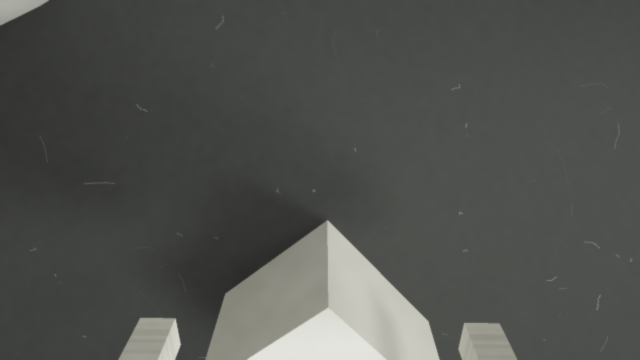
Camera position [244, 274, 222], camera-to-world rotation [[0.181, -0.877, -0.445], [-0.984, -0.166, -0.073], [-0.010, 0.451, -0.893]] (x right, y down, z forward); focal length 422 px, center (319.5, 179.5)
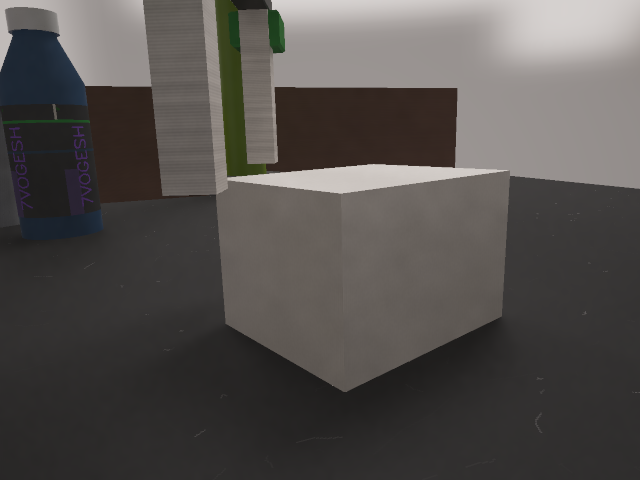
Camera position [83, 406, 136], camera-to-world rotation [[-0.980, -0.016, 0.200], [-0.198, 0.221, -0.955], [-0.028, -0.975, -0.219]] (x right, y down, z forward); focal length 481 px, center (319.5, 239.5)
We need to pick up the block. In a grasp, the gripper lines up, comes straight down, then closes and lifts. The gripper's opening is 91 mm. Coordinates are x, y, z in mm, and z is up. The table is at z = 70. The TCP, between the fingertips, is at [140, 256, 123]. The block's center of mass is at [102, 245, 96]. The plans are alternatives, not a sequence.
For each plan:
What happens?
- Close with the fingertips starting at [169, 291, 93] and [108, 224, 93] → A finger hits the block on the way in.
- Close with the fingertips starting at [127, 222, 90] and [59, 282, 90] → It's held firmly, and lifts cleanly.
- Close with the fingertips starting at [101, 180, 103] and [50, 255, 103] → It slips out as the fingers close.
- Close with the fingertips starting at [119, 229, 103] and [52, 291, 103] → A finger hits the block on the way in.
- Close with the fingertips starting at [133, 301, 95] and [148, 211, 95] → It slips out as the fingers close.
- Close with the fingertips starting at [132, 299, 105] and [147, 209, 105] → It slips out as the fingers close.
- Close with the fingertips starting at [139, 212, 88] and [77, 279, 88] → It's held firmly, and lifts cleanly.
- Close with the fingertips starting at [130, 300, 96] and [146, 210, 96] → It slips out as the fingers close.
